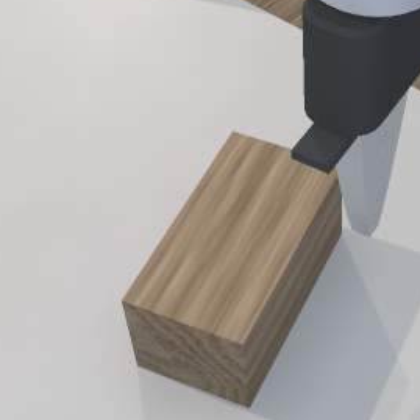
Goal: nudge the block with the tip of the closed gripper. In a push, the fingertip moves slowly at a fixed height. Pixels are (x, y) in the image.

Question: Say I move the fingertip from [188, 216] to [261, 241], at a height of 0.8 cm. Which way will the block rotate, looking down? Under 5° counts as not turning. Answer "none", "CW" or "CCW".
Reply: CW
